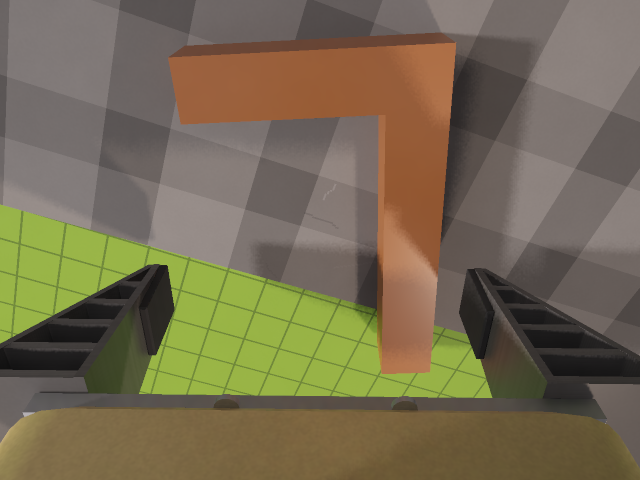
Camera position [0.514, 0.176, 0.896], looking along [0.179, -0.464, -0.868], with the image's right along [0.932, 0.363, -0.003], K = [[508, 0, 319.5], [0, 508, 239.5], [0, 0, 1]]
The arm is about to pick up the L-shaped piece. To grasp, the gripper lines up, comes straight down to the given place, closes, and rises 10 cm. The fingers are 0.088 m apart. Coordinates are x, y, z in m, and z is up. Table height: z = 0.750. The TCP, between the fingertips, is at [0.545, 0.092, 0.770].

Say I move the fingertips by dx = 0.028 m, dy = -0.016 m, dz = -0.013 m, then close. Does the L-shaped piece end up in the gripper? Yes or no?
Yes

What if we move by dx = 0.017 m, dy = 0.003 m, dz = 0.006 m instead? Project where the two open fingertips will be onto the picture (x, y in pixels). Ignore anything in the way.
[226, 309] and [523, 312]

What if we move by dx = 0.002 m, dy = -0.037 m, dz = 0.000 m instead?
[152, 373] and [413, 376]
